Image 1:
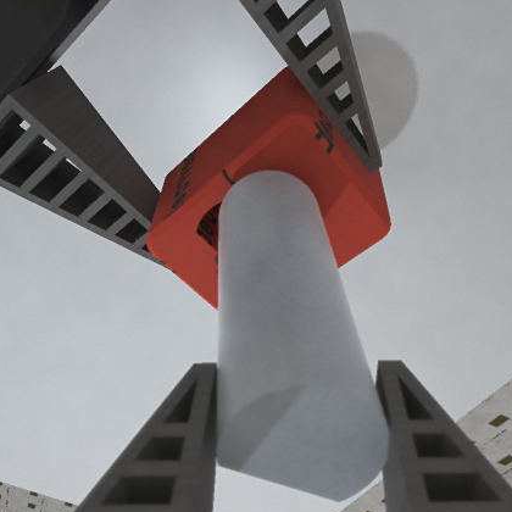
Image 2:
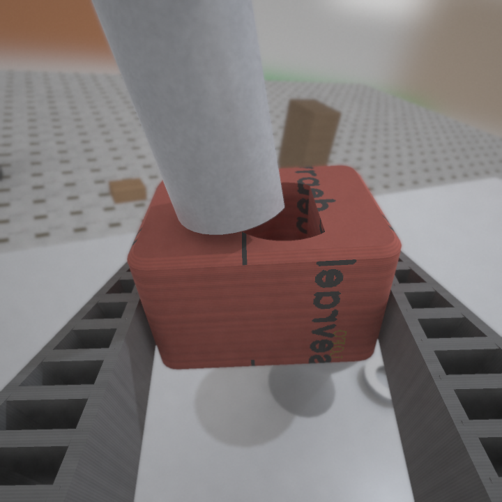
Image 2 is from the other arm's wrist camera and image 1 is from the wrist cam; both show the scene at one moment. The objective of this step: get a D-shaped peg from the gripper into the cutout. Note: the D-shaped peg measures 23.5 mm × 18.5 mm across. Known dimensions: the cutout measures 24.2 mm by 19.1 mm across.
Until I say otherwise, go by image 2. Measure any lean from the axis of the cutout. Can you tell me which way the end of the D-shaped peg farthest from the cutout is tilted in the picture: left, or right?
Left
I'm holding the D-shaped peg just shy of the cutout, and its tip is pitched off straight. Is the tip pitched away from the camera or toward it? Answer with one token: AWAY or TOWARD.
AWAY
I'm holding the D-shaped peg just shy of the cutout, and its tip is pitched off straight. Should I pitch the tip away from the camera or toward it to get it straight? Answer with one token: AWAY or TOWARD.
TOWARD
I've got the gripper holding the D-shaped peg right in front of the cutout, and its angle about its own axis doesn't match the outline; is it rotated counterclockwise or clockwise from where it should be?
It's rotated 22° counterclockwise from where it should be.
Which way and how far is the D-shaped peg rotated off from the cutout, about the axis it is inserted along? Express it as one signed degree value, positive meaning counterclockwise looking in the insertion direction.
+22°
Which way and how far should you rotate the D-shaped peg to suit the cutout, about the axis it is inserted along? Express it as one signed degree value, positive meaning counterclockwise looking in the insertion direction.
-22°
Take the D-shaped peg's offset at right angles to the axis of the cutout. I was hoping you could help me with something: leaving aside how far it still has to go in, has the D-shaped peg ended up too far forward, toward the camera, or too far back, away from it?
forward
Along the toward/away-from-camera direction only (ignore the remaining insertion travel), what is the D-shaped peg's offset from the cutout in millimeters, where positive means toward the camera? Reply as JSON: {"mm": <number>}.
{"mm": 2.5}
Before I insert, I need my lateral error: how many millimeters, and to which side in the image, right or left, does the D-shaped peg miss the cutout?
10.3 mm, left
